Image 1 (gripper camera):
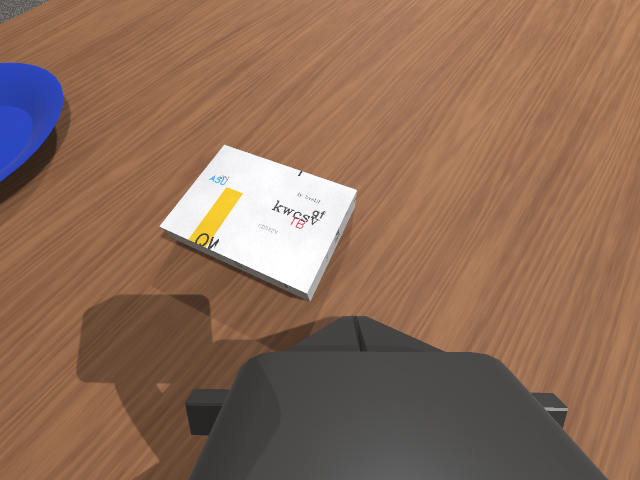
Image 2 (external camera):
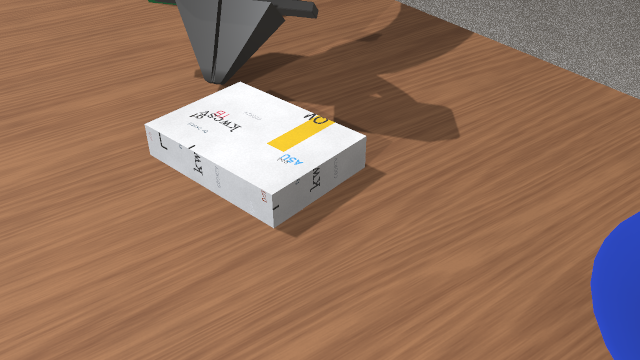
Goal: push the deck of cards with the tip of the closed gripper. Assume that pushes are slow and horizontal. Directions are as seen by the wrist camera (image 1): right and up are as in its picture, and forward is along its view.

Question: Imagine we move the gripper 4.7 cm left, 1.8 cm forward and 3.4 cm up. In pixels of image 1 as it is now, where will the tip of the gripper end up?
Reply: [265, 249]

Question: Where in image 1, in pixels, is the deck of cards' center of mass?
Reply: [263, 216]

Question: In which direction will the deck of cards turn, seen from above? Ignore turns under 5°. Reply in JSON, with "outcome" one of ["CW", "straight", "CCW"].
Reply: {"outcome": "CW"}

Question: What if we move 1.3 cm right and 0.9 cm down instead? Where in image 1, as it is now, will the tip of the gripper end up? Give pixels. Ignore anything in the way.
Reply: [381, 339]

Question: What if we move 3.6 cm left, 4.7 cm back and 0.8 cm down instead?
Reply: [257, 395]
